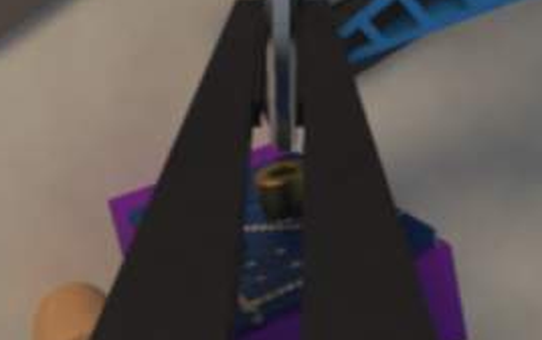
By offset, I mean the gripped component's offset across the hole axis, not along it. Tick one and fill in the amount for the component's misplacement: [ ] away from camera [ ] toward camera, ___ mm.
Away from camera, 6.1 mm
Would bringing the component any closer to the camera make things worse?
No
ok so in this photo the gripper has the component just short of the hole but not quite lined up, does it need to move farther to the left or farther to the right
farther to the left
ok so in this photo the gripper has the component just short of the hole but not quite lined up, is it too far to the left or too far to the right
too far to the right
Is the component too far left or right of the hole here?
right
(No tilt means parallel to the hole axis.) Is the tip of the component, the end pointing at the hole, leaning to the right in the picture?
No
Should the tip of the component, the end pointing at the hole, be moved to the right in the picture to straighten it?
Yes
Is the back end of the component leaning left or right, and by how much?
Right, 8°
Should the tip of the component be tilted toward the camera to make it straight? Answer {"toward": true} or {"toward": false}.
{"toward": true}
